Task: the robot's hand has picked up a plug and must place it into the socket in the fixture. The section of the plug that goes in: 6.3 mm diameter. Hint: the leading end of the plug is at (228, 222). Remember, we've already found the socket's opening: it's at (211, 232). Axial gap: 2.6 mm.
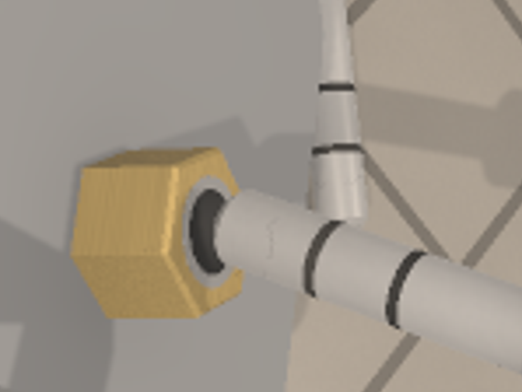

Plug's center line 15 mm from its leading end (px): (390, 282)
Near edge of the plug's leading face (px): (214, 222)
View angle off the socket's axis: 60°
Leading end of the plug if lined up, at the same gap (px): (239, 231)
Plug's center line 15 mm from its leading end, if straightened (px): (399, 219)
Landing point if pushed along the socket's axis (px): (200, 223)
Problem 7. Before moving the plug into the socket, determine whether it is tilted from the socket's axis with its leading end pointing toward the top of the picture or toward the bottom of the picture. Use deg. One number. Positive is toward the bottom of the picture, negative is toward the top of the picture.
-19
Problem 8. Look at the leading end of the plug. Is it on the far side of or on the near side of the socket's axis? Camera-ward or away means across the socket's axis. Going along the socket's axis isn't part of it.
Near side
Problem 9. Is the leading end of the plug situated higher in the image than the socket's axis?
Yes
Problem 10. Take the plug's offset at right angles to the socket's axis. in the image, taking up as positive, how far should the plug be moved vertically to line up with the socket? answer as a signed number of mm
-0.7 mm
